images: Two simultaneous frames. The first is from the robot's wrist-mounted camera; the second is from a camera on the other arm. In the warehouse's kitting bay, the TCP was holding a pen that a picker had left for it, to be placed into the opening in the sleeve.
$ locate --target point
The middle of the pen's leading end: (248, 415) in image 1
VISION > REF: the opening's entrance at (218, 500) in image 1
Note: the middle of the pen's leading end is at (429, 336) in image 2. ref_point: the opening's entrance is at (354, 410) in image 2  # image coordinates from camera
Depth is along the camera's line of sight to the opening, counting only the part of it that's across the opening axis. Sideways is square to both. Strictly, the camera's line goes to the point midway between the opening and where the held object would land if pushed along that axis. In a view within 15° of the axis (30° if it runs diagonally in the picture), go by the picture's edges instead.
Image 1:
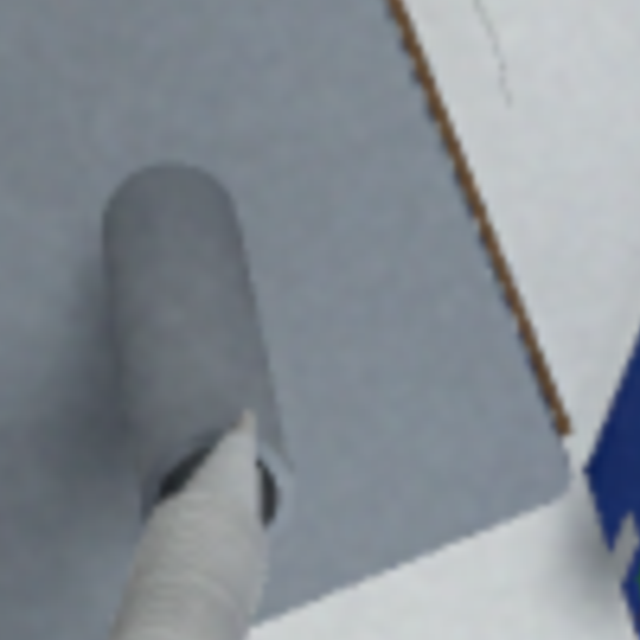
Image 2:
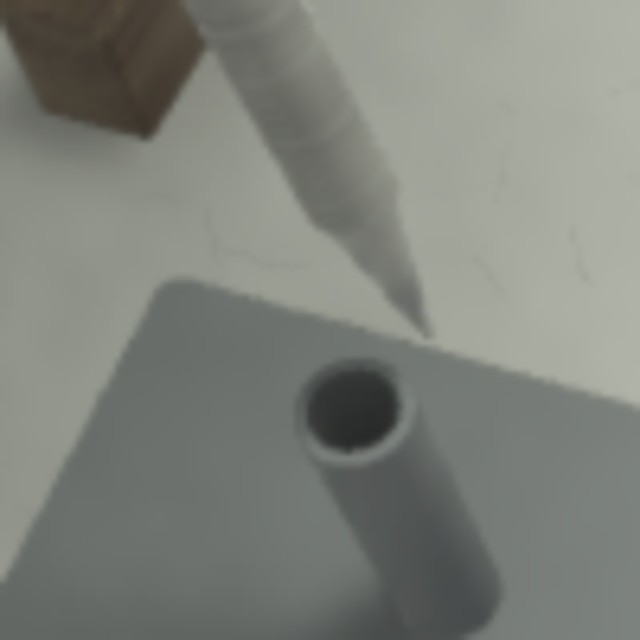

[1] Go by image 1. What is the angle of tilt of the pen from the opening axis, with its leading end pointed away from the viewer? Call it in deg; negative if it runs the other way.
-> 5

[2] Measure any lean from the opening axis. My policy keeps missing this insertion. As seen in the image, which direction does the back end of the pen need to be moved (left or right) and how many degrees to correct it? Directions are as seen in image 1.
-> Right, 14 degrees

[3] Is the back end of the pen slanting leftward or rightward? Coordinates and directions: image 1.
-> It slants leftward.

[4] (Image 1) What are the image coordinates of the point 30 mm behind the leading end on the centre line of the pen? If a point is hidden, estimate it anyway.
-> (190, 598)

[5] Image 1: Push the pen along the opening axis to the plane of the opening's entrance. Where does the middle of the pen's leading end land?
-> (243, 387)

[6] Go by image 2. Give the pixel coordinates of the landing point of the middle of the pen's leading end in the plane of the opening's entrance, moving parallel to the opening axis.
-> (438, 357)

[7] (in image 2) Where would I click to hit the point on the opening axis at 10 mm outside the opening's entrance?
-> (331, 367)

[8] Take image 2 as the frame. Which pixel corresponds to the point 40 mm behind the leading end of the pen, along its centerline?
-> (284, 74)

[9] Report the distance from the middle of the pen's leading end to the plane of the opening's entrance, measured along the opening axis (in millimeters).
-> 5 mm

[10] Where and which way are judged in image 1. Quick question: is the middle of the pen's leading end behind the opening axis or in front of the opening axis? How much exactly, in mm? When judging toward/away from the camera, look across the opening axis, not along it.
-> In front, 10 mm

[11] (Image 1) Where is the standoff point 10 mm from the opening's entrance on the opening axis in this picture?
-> (229, 563)

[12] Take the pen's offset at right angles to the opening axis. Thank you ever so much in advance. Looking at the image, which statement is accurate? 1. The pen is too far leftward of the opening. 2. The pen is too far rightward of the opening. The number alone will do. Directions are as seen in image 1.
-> 2

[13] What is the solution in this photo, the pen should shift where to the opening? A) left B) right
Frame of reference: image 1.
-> A
